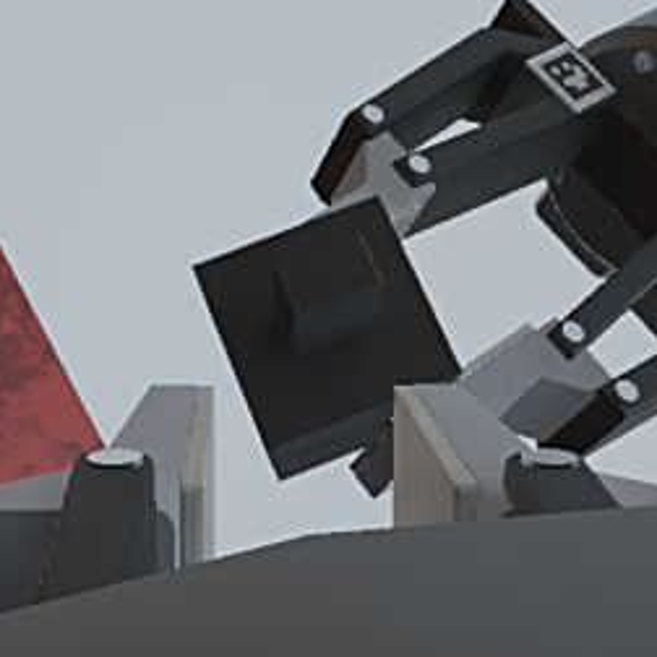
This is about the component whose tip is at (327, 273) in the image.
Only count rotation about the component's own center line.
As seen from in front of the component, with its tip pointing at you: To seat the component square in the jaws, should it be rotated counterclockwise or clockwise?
Counterclockwise
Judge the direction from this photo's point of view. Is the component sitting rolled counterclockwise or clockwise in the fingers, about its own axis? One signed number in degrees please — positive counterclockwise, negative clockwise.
-15.9
